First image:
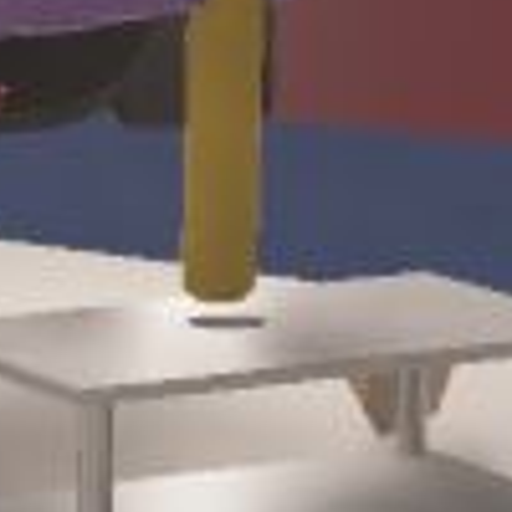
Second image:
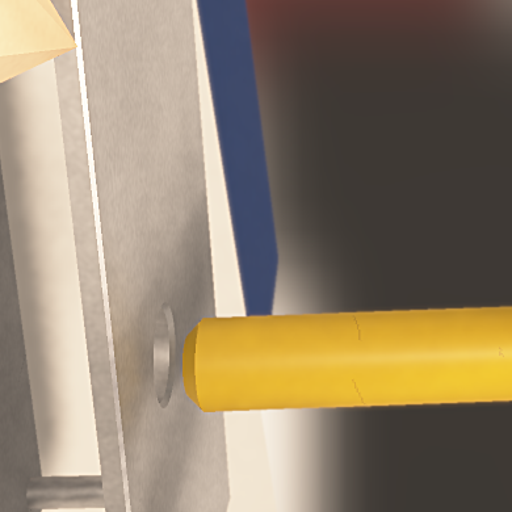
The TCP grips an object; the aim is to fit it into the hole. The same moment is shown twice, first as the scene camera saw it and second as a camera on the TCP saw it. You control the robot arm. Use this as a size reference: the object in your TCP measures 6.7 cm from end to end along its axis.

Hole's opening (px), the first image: (226, 322)
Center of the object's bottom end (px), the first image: (218, 300)
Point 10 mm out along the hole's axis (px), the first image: (227, 259)
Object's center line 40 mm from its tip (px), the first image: (225, 45)
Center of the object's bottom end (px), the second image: (189, 365)
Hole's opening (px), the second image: (164, 355)
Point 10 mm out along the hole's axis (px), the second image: (245, 353)
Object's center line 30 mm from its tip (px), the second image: (432, 356)
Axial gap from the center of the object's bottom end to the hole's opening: 3 mm
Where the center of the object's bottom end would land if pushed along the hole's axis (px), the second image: (162, 365)
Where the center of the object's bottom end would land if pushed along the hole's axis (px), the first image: (217, 320)
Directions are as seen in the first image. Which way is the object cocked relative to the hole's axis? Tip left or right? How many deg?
Left, 1°
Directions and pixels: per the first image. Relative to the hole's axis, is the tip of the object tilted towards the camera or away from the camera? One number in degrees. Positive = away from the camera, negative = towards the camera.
-1
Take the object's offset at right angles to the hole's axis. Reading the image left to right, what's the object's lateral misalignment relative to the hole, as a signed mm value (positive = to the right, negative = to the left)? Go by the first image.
-1 mm
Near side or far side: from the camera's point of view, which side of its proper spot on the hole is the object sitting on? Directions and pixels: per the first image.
Far side
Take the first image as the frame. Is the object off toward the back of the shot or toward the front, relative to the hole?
Toward the back
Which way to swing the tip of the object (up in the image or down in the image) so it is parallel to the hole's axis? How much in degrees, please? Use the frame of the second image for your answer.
Up, 1°
